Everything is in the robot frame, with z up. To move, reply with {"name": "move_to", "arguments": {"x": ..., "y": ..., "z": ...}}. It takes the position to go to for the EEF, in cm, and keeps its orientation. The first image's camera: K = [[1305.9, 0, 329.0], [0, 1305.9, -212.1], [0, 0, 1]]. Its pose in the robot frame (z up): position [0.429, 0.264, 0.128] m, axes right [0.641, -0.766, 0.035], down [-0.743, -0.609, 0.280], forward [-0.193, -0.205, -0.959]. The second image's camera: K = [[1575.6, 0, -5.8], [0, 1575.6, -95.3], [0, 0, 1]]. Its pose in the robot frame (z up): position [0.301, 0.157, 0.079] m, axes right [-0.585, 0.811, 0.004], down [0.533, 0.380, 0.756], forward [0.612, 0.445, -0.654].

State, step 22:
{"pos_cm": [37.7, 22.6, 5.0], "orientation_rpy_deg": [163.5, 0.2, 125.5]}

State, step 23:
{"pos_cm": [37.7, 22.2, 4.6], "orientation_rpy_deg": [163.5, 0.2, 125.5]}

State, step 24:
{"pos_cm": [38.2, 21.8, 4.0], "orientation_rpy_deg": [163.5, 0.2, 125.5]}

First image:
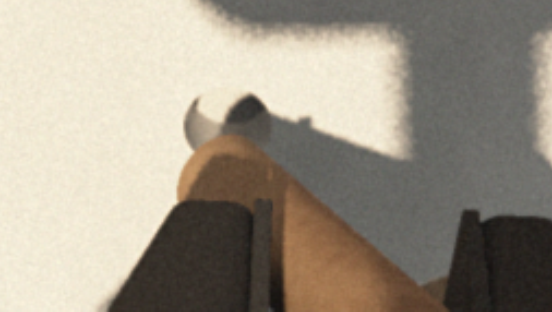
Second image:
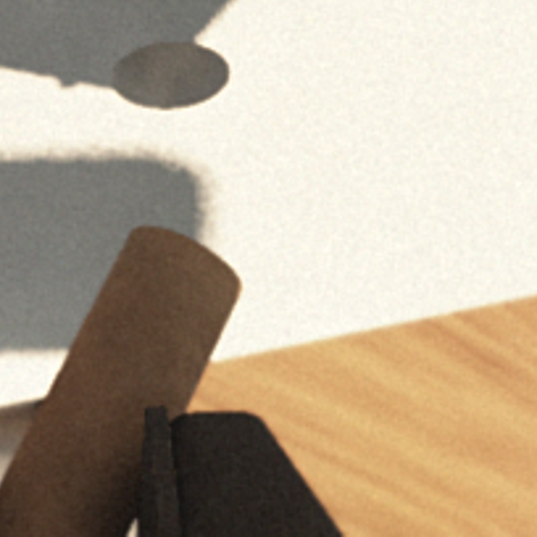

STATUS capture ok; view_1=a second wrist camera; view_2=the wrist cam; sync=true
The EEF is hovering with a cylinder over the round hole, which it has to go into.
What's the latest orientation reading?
[163.5, 0.2, 125.5]

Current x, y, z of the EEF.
[38.2, 21.8, 4.0]
